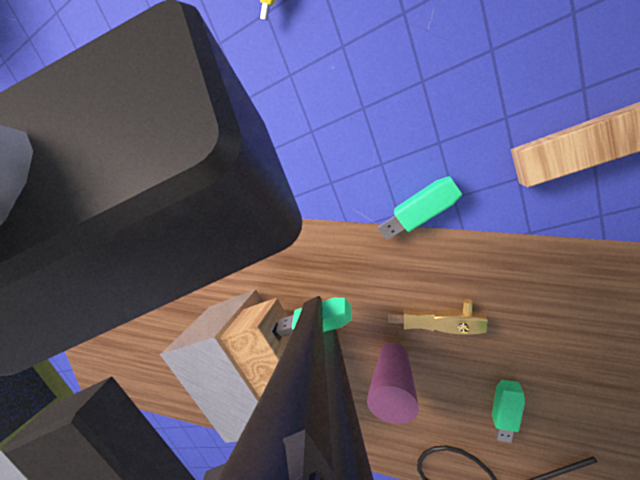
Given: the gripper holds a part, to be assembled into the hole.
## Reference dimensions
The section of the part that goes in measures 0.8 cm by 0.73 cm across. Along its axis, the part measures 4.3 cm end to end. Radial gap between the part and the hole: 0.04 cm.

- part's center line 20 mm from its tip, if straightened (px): [310, 320]

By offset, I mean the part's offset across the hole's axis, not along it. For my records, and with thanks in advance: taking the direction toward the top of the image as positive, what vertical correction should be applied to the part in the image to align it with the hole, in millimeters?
-1.0 mm

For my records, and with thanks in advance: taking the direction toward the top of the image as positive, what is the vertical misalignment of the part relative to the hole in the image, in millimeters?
+1.0 mm
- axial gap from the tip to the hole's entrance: 0.9 mm
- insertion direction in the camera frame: [-0.85, 0.36, 0.38]
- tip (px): [281, 329]
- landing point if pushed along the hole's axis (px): [279, 329]

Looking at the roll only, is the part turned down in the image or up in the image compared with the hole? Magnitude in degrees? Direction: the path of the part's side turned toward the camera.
Hard to tell from this view: probably between 1 degree down and 29 degrees down. A closer look or another angle would help.

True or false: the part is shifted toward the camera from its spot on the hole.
False

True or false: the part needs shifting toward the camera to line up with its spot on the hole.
True
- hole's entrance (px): [278, 331]
